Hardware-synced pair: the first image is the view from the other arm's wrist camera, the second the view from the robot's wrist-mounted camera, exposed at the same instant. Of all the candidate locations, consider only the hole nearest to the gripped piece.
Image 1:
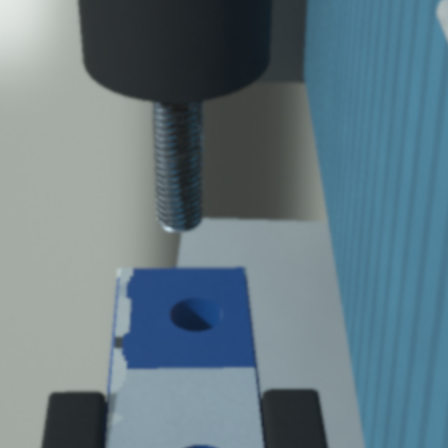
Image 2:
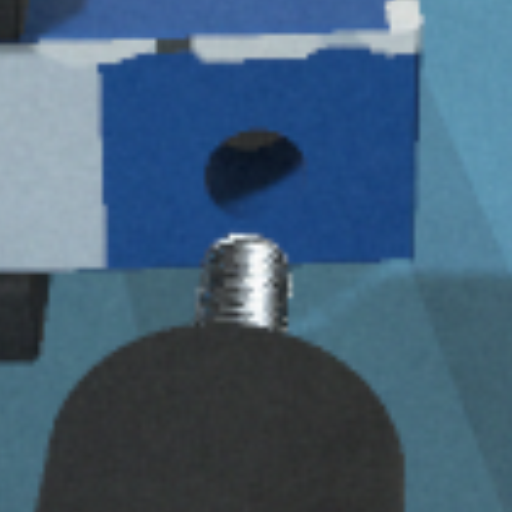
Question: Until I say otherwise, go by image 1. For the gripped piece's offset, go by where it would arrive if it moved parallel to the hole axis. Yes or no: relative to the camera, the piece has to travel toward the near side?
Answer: No

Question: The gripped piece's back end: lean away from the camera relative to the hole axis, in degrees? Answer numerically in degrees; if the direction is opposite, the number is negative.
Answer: -6

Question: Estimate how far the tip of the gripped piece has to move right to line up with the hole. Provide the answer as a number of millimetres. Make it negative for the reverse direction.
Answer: +2.0
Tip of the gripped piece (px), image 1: (179, 219)
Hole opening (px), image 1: (196, 314)
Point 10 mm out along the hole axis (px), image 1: (195, 254)
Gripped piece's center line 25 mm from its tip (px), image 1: (176, 41)
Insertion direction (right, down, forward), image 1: [0.01, 0.86, 0.50]
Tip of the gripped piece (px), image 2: (245, 270)
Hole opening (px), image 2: (256, 175)
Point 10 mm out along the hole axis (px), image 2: (263, 247)
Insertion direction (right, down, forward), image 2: [0.01, -0.56, 0.83]
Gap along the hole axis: 16.4 mm
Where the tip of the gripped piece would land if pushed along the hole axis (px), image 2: (234, 150)
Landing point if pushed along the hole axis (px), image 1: (181, 321)

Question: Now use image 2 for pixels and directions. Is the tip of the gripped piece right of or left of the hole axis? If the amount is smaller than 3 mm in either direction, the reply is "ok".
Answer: ok

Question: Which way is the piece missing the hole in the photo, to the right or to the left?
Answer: It's missing it to the left.
